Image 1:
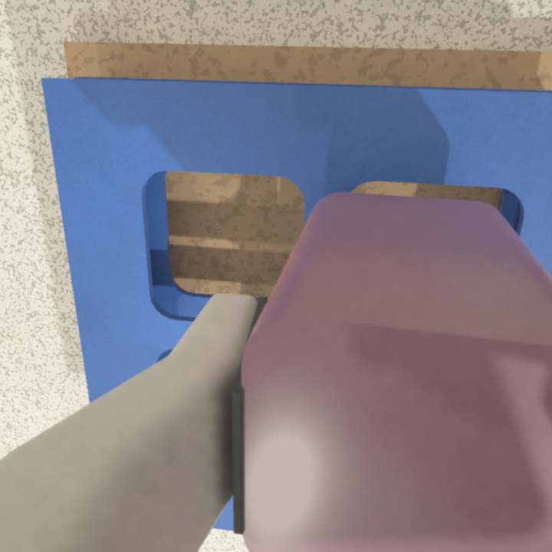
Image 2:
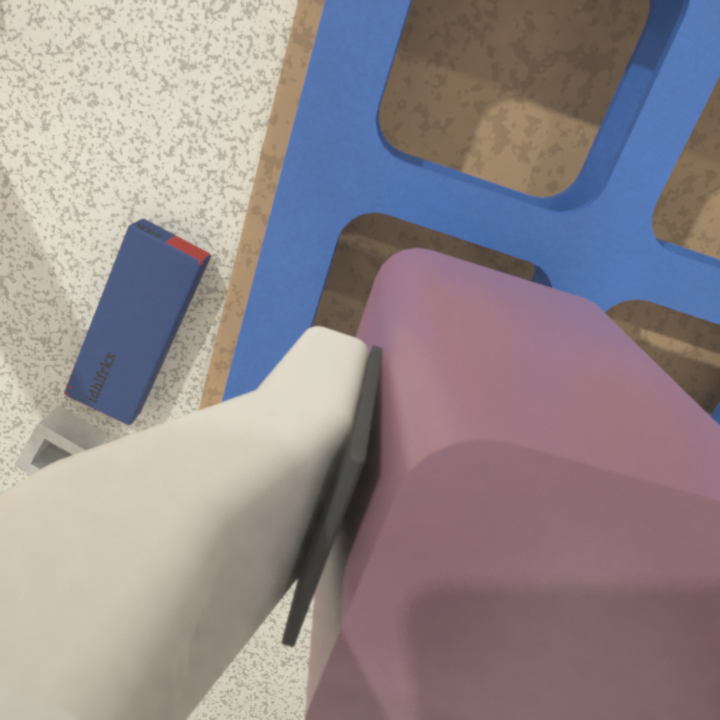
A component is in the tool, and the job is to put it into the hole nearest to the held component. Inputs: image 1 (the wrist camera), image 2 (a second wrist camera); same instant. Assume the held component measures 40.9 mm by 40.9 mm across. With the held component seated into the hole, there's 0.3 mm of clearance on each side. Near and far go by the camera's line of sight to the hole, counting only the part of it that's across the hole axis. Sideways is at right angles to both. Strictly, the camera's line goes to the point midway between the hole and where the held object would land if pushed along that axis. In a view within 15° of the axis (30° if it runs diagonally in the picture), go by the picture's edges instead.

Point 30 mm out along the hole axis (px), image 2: [425, 412]
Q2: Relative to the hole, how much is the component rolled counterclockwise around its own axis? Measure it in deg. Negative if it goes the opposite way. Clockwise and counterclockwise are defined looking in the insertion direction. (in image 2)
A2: 0
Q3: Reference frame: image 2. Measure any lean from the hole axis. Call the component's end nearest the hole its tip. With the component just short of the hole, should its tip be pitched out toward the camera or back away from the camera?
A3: Back away from the camera
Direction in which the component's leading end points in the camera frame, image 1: [0.20, -0.38, 0.90]
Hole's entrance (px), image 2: [419, 339]
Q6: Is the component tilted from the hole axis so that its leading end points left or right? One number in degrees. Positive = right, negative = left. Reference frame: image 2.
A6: -3
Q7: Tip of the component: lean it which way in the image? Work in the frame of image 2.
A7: Right
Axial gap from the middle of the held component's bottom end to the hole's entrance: 13.4 mm
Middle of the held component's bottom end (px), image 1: [397, 285]
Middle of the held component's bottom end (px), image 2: [462, 382]
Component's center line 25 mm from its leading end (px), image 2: [489, 461]
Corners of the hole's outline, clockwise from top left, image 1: [345, 179], [530, 189], [494, 347], [333, 333]
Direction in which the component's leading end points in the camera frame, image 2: [-0.01, -0.41, 0.91]
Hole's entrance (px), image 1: [423, 267]
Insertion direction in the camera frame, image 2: [0.06, -0.39, 0.92]
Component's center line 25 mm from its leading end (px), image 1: [400, 341]
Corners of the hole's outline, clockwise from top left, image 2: [348, 201], [565, 273], [480, 457], [288, 398]
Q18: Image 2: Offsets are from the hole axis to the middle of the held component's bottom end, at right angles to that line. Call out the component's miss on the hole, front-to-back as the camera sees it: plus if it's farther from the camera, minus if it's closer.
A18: +3.8 mm
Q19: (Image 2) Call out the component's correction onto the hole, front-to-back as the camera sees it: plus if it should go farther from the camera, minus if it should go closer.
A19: -3.8 mm
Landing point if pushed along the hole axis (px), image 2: [456, 352]
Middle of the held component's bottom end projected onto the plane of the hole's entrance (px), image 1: [392, 264]
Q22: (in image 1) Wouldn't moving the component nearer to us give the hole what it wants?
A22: No
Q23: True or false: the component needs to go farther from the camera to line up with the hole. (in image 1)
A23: True
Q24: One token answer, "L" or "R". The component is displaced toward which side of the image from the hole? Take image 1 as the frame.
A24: L
